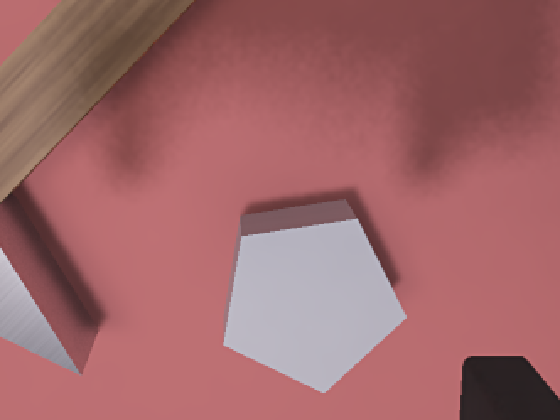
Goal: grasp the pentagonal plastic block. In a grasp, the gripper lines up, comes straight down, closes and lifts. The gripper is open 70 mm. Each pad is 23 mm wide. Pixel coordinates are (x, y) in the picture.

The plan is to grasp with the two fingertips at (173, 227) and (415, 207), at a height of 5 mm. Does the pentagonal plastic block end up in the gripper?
Yes
